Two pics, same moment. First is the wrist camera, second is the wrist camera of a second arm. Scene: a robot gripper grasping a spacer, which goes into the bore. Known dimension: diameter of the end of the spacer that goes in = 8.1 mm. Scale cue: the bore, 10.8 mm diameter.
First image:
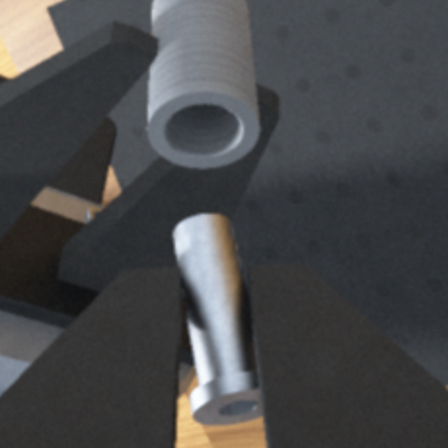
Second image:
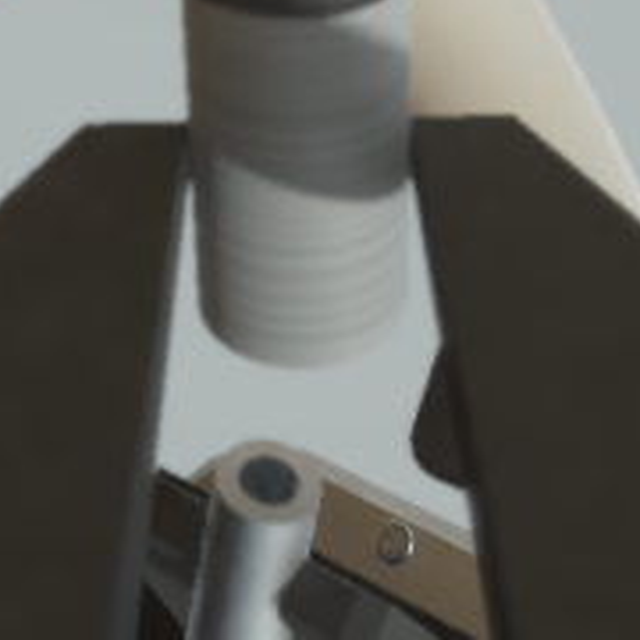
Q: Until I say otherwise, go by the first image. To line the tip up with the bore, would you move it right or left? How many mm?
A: Right, 0.5 mm
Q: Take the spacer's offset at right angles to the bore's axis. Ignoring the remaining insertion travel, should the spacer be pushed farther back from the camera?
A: No.
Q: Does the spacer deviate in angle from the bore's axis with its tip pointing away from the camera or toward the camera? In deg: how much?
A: Toward, 6°
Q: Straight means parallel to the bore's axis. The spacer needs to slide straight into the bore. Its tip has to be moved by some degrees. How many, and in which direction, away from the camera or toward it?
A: 6 degrees, away from the camera.
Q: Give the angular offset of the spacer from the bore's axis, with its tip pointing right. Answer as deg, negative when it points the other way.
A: -9
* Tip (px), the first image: (202, 230)
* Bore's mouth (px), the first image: (203, 131)
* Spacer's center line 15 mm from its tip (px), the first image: (223, 335)
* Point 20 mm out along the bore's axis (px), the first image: (207, 250)
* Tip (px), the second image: (268, 480)
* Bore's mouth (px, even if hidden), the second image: (302, 294)
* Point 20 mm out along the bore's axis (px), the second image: (308, 499)
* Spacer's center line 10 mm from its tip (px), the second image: (249, 579)
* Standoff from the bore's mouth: 12.6 mm
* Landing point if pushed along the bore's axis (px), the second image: (263, 343)
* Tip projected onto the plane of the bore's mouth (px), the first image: (200, 159)
